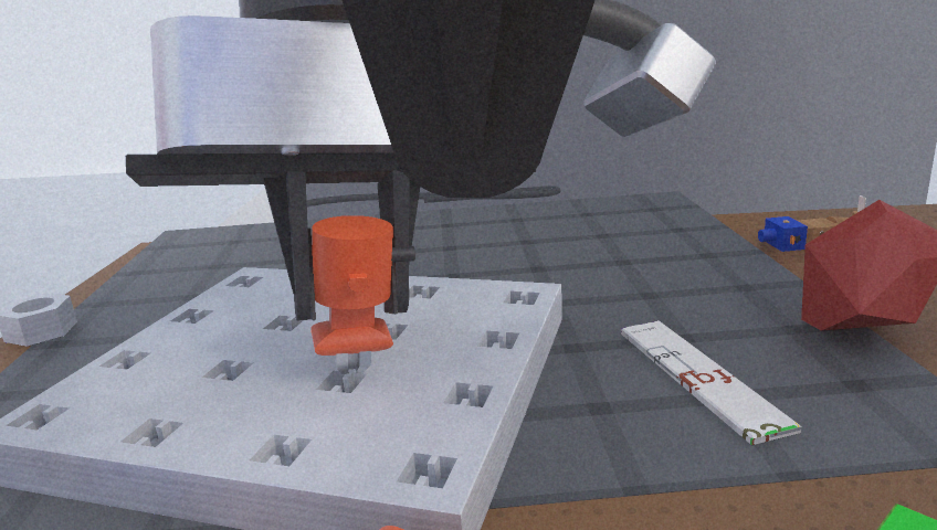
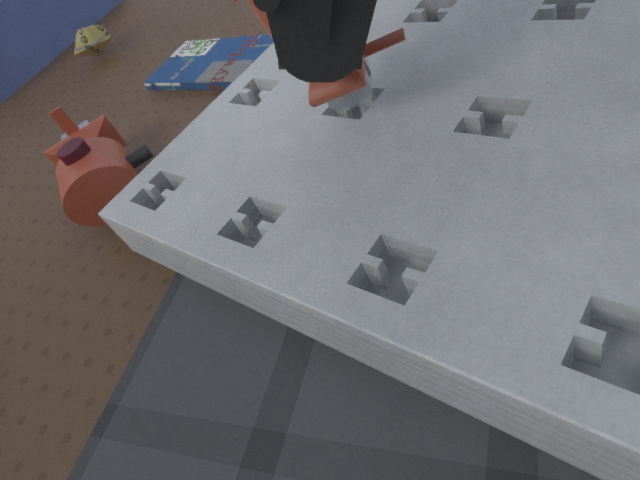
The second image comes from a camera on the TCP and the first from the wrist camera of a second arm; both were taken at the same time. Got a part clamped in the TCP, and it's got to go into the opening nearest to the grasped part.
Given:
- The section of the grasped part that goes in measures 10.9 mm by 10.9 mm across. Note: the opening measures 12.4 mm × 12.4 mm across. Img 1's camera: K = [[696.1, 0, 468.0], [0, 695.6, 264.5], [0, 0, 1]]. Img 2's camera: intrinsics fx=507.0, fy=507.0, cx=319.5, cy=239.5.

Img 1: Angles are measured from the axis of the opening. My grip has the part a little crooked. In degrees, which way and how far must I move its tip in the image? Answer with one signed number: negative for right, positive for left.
-7°

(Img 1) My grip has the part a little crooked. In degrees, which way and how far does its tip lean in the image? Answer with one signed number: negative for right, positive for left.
7°

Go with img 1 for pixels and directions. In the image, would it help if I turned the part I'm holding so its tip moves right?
Yes

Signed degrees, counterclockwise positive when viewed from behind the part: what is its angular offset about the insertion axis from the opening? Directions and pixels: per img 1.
+34

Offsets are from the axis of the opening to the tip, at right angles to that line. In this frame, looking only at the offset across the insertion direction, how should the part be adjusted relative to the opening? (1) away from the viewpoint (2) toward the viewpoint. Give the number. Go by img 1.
2

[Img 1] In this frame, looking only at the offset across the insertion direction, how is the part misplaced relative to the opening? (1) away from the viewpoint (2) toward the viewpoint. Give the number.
1

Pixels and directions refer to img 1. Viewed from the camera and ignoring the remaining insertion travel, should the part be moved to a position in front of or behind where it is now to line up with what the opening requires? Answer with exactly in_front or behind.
in_front

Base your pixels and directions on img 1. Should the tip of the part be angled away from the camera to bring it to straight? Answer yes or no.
no

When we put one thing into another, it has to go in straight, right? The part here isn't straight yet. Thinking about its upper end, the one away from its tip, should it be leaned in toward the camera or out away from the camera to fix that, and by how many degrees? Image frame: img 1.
Out away from the camera, 6 degrees.

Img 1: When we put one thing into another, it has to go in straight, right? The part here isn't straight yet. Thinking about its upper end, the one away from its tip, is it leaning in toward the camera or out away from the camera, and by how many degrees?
In toward the camera, 6 degrees.

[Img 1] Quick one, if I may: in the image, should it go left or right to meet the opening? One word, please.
left
